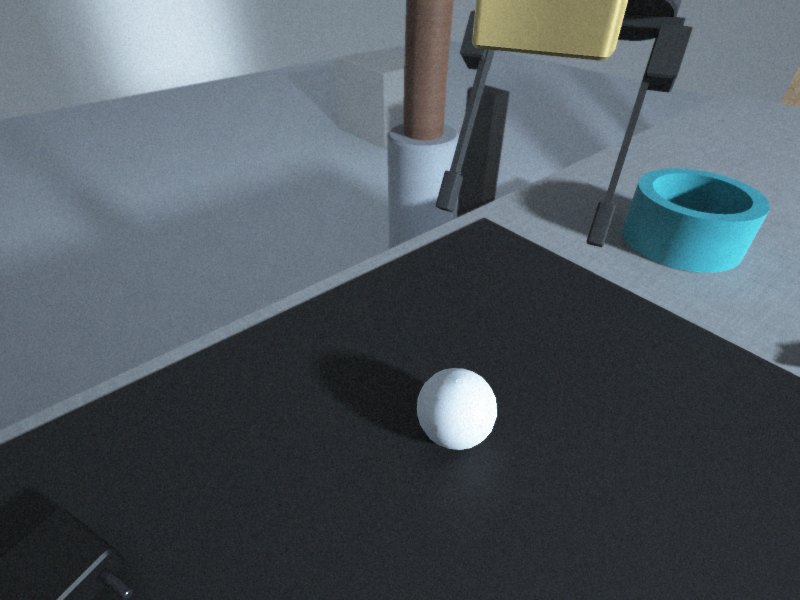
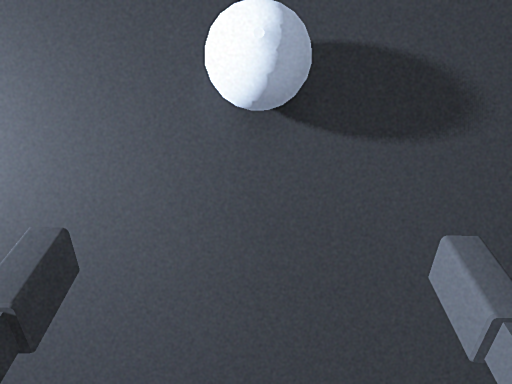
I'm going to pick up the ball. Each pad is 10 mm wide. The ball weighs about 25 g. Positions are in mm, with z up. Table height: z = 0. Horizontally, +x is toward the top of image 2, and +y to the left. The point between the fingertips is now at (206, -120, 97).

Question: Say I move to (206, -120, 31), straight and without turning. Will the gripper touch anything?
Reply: No.

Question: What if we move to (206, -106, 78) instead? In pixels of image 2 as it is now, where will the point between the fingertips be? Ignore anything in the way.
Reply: (201, 246)

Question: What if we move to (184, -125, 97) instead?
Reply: (274, 358)
